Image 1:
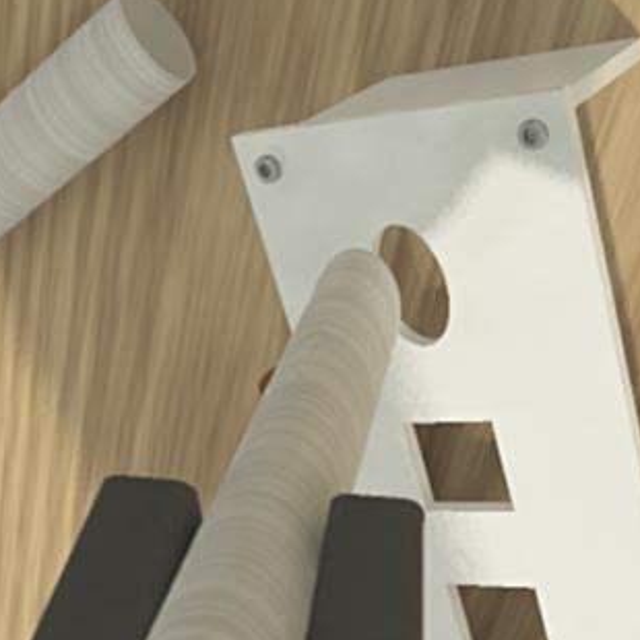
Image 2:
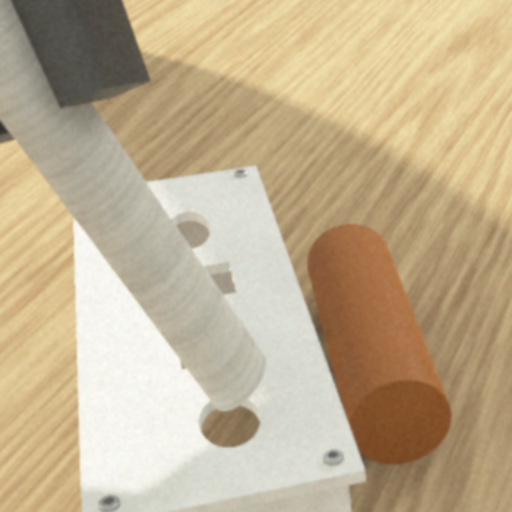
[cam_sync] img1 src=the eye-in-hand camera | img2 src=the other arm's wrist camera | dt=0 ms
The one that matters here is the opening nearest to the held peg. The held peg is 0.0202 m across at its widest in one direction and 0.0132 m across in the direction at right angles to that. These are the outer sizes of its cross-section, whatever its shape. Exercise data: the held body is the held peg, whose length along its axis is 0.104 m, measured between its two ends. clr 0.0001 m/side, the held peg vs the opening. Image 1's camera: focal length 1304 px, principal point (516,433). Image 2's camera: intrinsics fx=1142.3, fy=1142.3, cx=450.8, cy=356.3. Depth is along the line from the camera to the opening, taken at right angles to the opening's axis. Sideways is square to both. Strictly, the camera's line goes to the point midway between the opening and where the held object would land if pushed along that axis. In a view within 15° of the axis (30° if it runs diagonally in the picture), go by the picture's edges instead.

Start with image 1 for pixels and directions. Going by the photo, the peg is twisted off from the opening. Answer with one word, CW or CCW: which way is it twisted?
CW
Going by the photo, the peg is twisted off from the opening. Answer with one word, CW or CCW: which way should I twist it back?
CCW
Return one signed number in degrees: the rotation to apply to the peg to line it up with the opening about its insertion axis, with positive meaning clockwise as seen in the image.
-17
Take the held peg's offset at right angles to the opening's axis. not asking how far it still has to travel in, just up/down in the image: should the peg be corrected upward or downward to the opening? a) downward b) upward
a
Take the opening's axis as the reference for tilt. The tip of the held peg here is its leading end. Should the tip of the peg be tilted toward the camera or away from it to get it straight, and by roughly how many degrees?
Toward the camera, 19°
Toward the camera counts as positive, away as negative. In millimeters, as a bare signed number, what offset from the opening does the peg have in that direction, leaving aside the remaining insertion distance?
-2.9
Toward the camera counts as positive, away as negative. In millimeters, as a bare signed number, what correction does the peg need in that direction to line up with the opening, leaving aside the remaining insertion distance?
2.9
